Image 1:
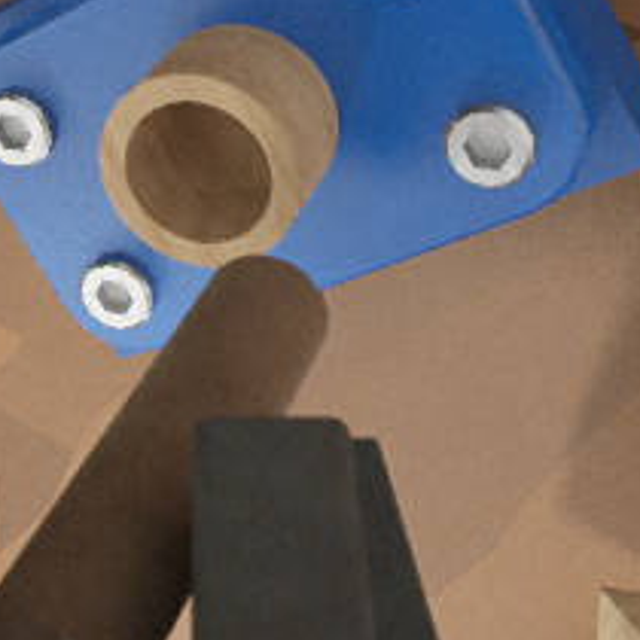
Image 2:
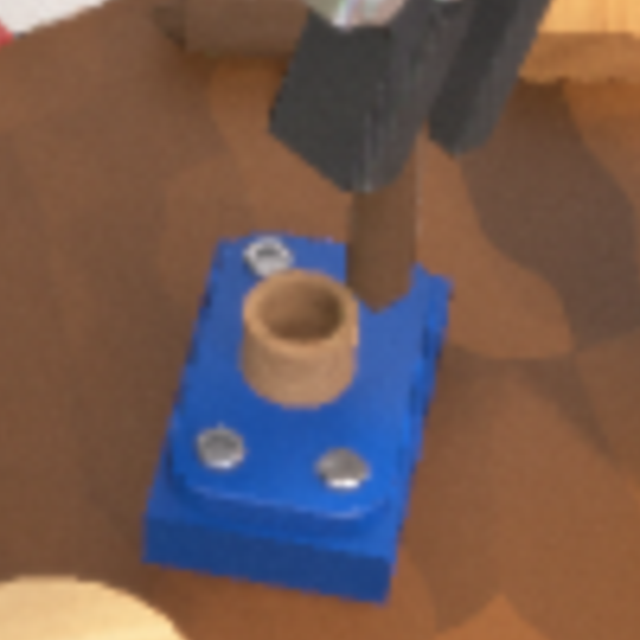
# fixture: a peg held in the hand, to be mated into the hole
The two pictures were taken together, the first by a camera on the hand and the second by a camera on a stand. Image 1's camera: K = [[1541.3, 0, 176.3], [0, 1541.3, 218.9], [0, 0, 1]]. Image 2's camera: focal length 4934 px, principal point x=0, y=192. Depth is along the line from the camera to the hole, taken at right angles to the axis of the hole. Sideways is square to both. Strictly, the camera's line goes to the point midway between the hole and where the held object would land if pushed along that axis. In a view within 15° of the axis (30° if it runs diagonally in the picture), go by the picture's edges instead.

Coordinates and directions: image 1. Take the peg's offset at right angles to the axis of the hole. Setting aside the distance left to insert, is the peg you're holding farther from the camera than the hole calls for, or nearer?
Farther
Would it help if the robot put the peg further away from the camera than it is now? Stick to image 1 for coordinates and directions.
No
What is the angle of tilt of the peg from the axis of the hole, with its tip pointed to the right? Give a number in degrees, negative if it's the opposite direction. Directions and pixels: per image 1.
0
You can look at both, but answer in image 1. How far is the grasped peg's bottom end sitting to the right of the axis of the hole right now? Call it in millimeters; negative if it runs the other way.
+7.7
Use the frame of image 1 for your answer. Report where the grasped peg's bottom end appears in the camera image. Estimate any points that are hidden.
x=288, y=275
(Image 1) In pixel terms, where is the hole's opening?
x=197, y=173
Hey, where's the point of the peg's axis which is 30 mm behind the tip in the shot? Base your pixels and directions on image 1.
x=82, y=614
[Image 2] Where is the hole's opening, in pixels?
x=301, y=312
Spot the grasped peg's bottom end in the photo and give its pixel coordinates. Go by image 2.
x=375, y=306
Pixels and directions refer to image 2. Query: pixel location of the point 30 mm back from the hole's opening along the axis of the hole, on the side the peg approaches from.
x=317, y=113
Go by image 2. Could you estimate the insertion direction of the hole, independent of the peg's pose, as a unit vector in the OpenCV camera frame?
[-0.01, 0.69, 0.72]
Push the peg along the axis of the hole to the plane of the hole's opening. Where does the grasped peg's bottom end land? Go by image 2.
x=375, y=310
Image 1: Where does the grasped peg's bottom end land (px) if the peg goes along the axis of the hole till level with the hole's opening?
x=291, y=270
